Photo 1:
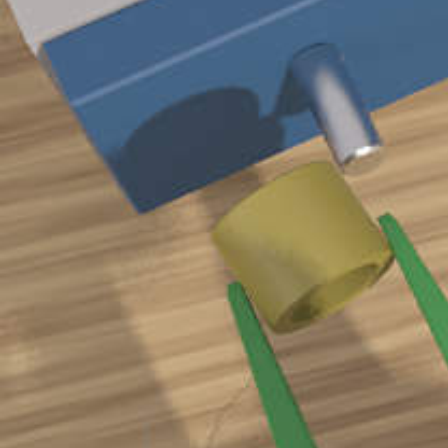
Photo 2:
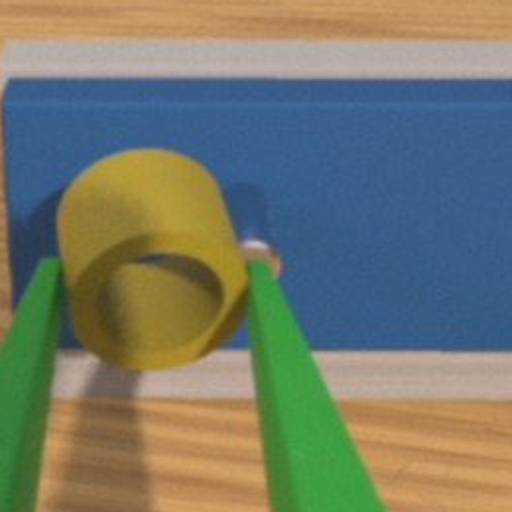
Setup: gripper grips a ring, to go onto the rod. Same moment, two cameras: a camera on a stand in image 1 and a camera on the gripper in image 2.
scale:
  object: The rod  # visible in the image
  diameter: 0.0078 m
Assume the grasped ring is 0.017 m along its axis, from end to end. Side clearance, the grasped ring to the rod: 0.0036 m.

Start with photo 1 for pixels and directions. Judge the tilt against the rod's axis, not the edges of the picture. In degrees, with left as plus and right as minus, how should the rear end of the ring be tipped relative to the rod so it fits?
+8°

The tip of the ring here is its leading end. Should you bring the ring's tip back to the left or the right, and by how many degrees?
The right, 8°

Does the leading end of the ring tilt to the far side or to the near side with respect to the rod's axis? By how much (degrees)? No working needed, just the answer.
11° to the near side

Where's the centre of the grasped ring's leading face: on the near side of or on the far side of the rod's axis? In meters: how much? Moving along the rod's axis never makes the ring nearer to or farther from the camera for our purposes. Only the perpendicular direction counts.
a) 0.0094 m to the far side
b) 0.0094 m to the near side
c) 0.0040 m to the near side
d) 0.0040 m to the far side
b

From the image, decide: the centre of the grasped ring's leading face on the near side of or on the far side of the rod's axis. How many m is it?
0.0094 m to the near side
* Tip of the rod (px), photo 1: (365, 163)
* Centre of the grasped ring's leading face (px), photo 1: (272, 201)
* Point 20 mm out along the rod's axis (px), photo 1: (417, 271)
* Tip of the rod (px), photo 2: (251, 269)
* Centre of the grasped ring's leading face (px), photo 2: (140, 217)
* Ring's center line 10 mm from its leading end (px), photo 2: (151, 267)
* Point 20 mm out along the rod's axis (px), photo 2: (264, 348)
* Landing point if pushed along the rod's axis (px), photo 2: (140, 204)
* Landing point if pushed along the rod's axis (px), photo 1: (262, 179)
